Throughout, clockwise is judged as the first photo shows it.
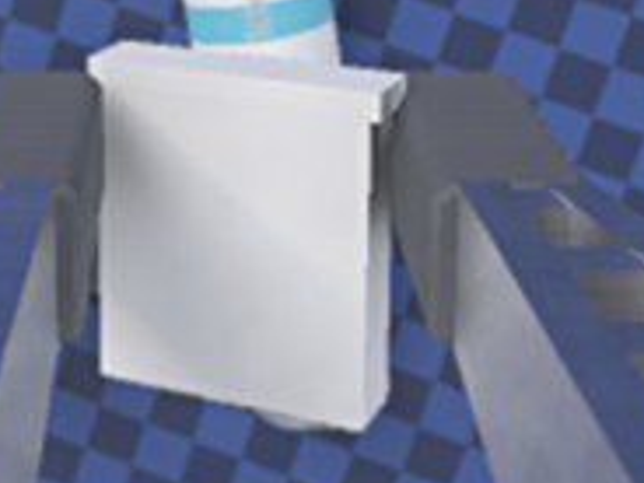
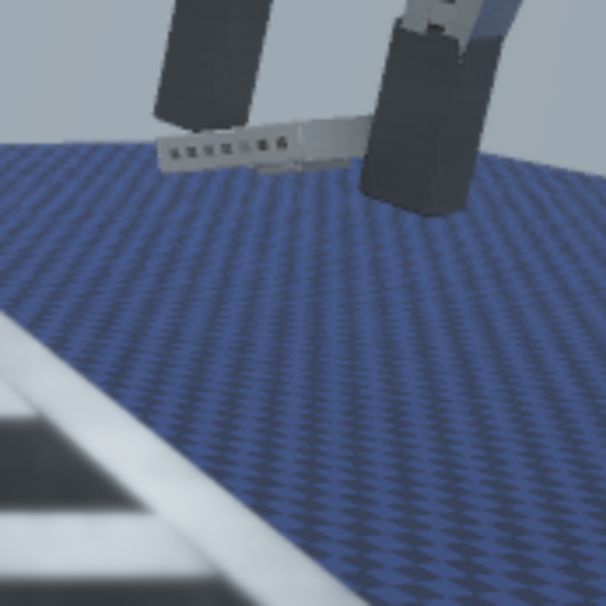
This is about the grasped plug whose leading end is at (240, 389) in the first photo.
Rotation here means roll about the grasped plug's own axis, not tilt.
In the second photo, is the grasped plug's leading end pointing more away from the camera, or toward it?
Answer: Toward

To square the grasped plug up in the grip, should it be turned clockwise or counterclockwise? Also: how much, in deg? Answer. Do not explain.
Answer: 25 degrees counterclockwise
